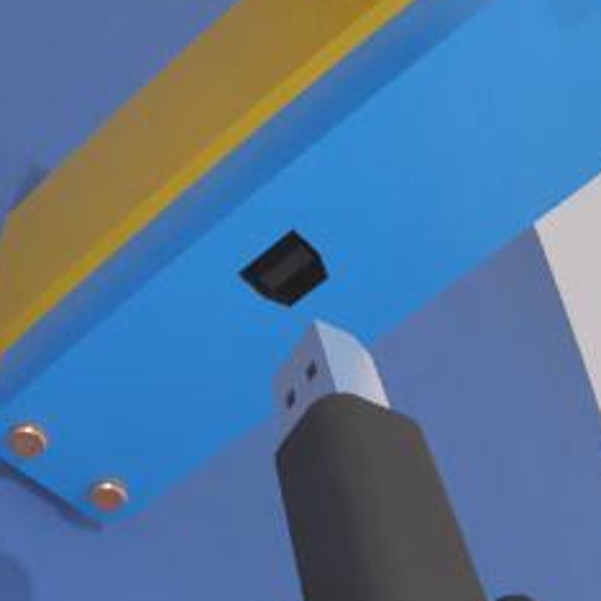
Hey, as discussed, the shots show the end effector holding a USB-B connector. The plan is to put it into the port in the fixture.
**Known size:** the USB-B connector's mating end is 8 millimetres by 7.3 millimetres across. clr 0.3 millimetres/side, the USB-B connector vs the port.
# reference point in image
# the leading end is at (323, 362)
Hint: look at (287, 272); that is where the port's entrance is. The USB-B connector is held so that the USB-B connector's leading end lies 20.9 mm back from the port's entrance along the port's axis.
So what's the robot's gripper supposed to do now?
Swing the USB-B connector's tail end 3 deg left, pivoting on its leading end. Twist it 17 deg clockwise, as seen from its tail end. Shift the USB-B connector 1.9 mm left and 2.6 mm farther from the camera. Then push it straight in.
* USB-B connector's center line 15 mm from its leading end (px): (355, 467)
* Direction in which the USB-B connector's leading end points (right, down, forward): [-0.10, -0.59, 0.80]
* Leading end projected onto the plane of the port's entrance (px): (300, 250)
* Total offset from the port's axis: 3.2 mm
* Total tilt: 3 deg
